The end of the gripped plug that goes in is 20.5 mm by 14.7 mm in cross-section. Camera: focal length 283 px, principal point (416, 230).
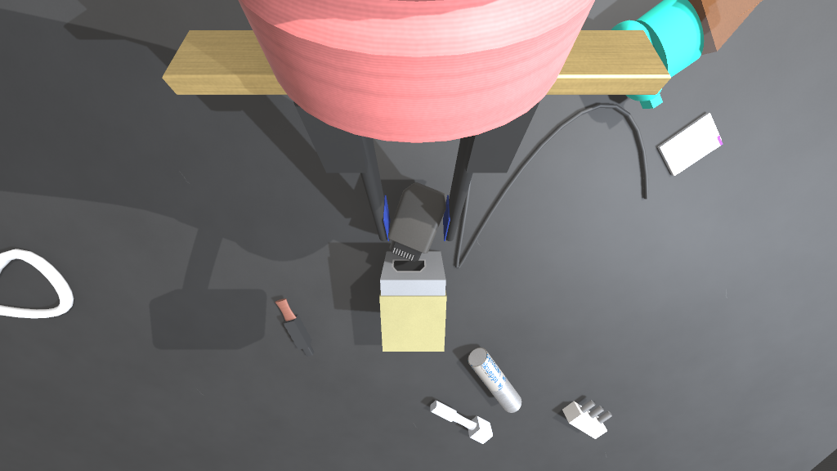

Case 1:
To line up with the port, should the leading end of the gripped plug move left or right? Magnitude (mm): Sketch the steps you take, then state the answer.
Leading end at (404, 253), port at (408, 265)
Gap along the axis ≈ 11.0 mm
Pushed straight in, it lands at (404, 268)
Its miss has a component of 4.4 px left
Scale that way ≈ 1.51 px/mm
Offset = 4.4 / 1.51 = 2.9 mm
So: Right, 2.9 mm
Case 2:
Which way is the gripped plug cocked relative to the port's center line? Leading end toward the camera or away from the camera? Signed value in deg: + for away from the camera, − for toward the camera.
-4
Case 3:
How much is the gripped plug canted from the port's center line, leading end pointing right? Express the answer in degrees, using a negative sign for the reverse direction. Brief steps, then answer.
Leading end at (404, 253)
30 mm back along its center line: (420, 210)
If it were straight, that would be at (403, 208)
The difference has a component of 17.5 px right
At about 1.64 px/mm, that's 17.5 / 1.64 = 10.7 mm
Its rear end leans asin(10.7 / 30) = 21° that way, so its leading end points left
So: -21
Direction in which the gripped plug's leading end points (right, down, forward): [-0.35, 0.89, 0.27]
